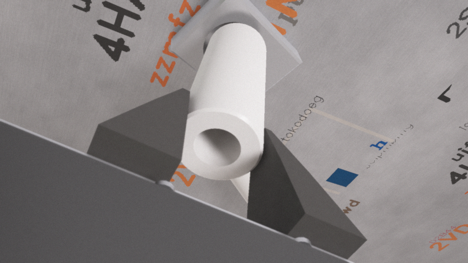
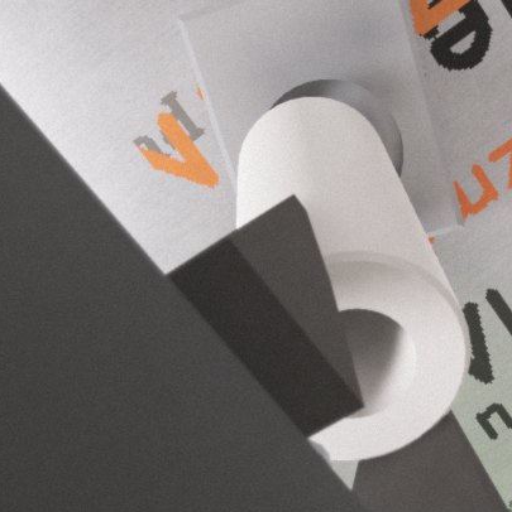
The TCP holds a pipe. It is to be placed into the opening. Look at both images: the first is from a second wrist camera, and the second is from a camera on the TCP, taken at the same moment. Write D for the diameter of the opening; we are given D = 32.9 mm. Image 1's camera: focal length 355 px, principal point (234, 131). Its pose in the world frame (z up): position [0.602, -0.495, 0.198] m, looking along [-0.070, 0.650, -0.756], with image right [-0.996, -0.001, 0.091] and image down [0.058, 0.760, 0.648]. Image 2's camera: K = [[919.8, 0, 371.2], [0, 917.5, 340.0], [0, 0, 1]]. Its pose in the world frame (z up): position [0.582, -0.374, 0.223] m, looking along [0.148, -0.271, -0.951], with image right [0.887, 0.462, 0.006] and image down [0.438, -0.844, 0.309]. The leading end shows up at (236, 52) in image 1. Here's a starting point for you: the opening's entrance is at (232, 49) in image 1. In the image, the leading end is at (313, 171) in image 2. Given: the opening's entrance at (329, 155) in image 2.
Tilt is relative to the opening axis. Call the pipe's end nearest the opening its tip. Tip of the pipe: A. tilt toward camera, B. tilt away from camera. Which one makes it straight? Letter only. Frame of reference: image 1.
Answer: A
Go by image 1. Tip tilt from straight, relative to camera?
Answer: 7° away from the camera.
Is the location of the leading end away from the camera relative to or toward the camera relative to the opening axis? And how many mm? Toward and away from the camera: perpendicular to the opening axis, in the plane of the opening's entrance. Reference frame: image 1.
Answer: Toward, 3.1 mm
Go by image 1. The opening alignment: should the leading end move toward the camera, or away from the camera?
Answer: Away
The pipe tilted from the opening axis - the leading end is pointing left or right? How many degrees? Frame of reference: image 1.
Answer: Right, 9 degrees
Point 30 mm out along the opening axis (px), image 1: (237, 78)
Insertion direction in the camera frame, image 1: [-0.09, -0.65, 0.76]
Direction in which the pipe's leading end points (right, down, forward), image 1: [0.09, -0.57, 0.82]
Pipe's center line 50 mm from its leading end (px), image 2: (332, 262)
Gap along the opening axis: 9.3 mm
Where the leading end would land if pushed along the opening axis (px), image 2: (315, 166)
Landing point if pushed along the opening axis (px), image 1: (235, 44)
